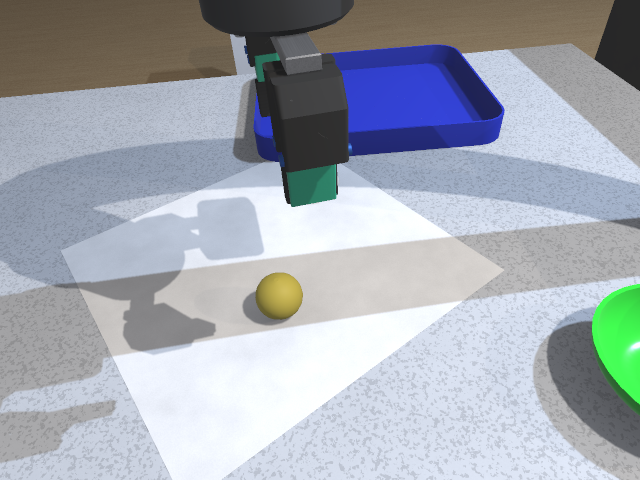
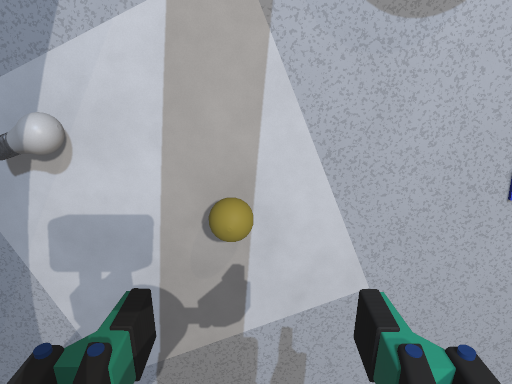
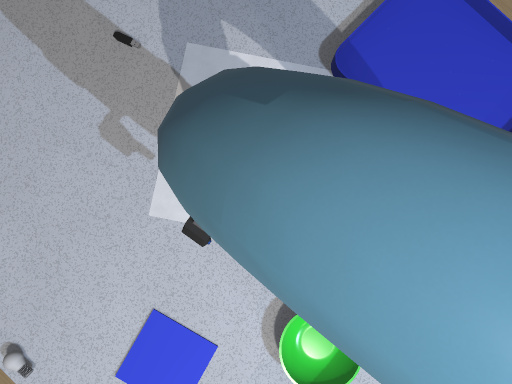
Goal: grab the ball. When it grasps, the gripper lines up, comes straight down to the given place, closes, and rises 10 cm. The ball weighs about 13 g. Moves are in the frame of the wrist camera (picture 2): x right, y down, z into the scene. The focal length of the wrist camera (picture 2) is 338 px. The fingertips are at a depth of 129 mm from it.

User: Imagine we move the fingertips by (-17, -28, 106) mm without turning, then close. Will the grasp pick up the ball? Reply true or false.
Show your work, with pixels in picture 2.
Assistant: Open fingertips: (175, 218) and (286, 218)
Their height above the table: 37 mm
Way in: clear.
Between the pads: nothing. They close 3 mm short of it.
Answer: false
